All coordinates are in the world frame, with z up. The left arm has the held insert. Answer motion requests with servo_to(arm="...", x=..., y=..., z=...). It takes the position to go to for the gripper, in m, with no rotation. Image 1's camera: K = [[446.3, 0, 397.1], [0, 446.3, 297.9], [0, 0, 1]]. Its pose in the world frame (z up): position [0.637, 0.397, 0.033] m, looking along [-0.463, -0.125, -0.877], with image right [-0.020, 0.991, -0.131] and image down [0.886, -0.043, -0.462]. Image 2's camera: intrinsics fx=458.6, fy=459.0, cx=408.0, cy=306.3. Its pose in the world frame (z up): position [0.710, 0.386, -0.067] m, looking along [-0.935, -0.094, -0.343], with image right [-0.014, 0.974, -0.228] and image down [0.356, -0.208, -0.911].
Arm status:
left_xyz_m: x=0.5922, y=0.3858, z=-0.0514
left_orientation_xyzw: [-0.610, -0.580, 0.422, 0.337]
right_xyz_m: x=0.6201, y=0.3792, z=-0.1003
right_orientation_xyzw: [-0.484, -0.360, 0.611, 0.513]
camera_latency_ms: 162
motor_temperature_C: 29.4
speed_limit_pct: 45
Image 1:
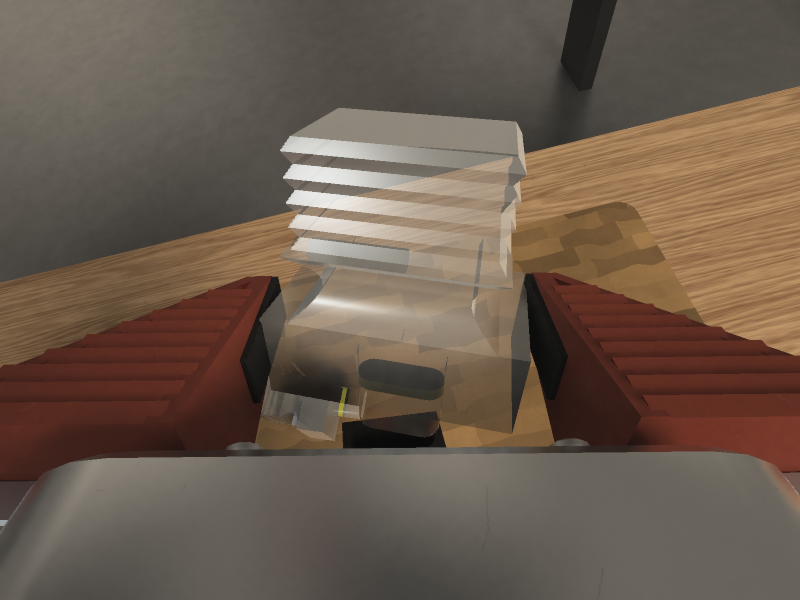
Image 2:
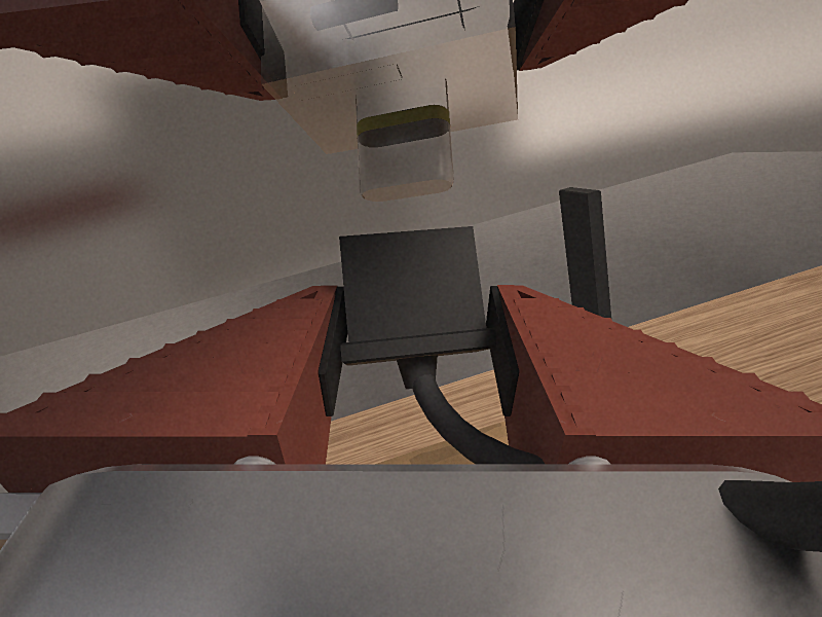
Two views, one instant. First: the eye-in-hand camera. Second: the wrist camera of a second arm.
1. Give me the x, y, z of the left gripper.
x=0.5922, y=0.3858, z=-0.0514
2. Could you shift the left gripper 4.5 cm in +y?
servo_to(arm="left", x=0.5922, y=0.4308, z=-0.0514)
